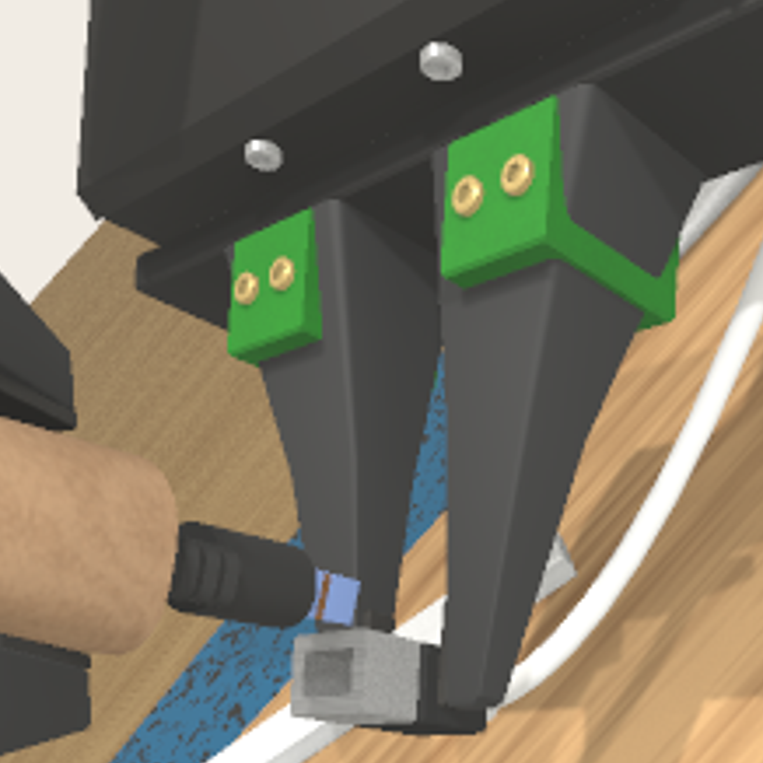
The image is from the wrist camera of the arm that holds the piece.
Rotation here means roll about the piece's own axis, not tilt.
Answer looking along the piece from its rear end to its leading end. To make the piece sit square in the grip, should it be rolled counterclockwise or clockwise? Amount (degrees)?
counterclockwise, 20°
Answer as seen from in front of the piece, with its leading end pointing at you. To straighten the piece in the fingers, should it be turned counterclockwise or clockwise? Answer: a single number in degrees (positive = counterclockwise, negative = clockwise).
-20
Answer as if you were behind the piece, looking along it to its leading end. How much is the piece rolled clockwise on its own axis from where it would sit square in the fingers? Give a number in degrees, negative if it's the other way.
20
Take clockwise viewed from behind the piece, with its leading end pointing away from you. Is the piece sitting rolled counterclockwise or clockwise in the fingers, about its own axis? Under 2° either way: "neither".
clockwise
